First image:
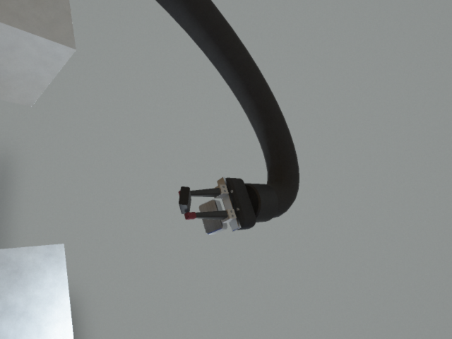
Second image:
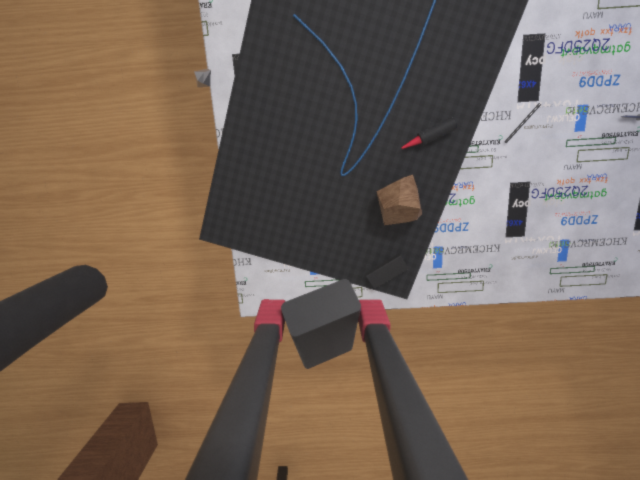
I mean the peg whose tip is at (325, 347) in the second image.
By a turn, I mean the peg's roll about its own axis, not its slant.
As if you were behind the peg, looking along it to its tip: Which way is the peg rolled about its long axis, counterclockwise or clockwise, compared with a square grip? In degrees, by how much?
Counterclockwise, 22 degrees
